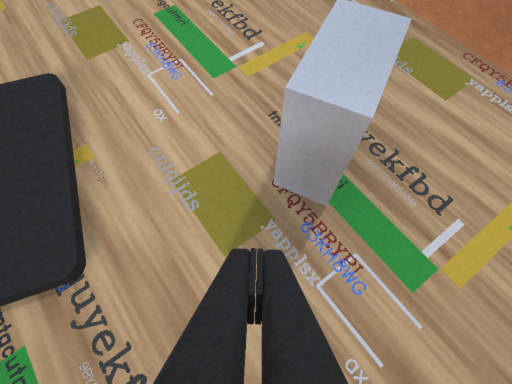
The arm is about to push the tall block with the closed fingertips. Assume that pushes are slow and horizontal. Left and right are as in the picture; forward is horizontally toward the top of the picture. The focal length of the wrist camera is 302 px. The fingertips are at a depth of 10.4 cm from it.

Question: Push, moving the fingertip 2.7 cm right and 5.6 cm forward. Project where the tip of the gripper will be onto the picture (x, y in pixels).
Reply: (320, 131)

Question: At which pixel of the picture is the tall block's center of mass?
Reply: (331, 114)

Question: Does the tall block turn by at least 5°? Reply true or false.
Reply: false

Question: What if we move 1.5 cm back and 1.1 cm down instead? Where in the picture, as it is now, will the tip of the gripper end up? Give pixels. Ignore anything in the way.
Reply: (256, 313)

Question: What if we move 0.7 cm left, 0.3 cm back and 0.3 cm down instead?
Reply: (236, 272)
